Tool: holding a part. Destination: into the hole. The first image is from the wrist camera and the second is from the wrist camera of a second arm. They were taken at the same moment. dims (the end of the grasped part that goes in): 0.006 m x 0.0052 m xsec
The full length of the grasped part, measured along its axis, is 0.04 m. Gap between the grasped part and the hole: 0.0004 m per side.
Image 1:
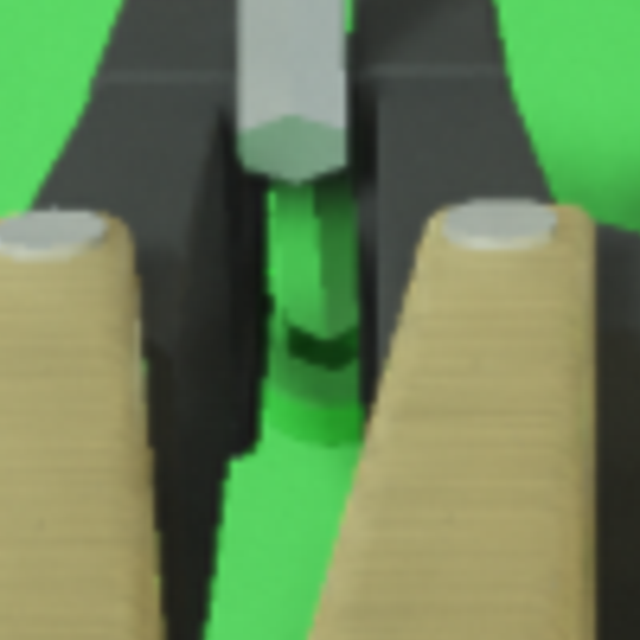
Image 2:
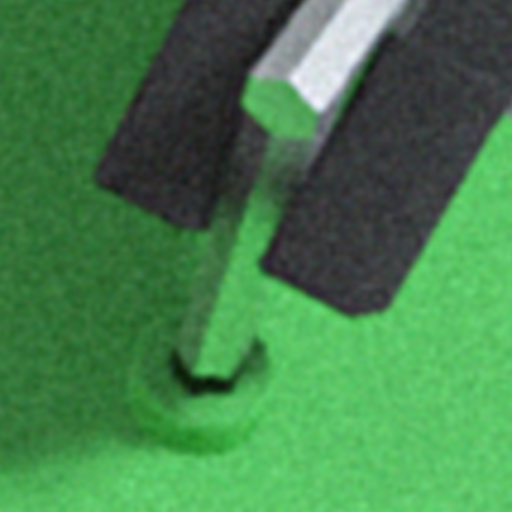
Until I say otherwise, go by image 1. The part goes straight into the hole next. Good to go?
No. Roll the part 7° counterclockwise, as seen from its top. Then slide it straight in.
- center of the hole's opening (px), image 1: (329, 326)
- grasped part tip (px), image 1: (326, 302)
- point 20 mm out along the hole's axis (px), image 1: (317, 153)
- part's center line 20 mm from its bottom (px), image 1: (310, 125)
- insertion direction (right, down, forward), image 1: [0.06, 0.63, 0.78]
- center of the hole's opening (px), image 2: (205, 365)
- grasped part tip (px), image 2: (210, 349)
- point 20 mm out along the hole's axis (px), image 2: (246, 233)
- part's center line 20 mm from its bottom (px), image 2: (256, 214)
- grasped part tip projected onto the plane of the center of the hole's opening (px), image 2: (205, 367)
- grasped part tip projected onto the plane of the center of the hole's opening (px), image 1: (328, 325)
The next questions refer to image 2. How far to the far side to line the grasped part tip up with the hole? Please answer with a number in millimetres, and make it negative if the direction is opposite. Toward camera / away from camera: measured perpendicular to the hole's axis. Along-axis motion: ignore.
0
